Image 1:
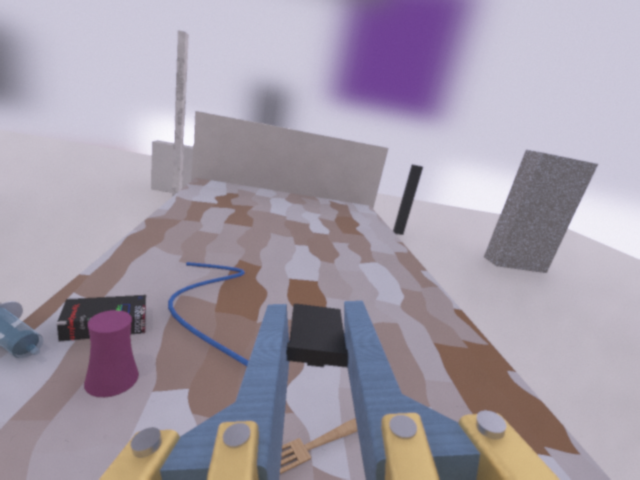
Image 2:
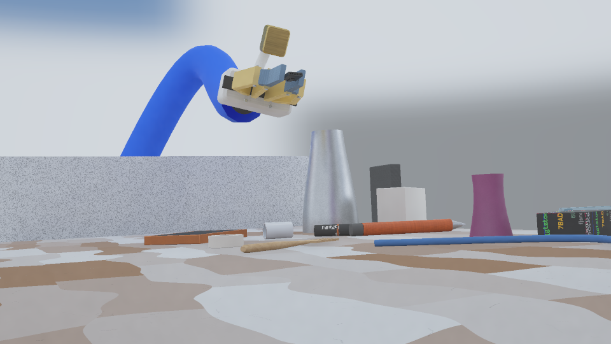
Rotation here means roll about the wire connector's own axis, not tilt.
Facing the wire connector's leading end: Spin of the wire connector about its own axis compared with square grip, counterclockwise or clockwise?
Counterclockwise
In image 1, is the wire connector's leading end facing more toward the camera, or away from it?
Away
